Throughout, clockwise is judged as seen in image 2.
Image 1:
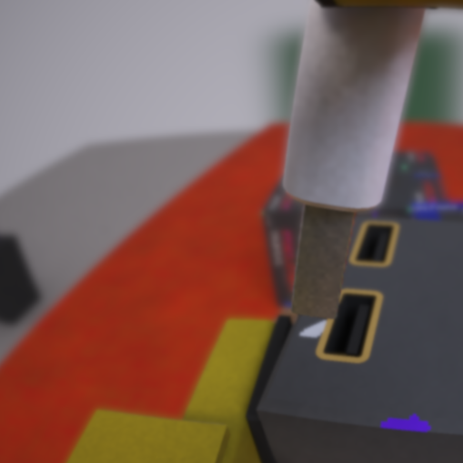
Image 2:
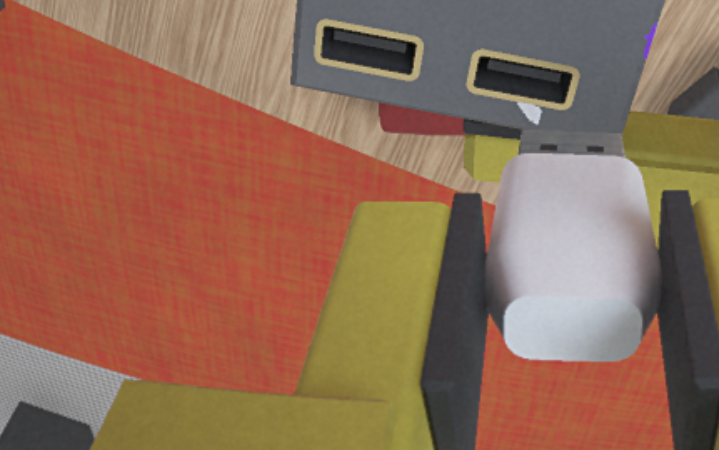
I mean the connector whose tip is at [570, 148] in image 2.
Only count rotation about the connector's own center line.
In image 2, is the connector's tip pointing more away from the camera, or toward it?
Away

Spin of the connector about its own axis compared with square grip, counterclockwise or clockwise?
Clockwise
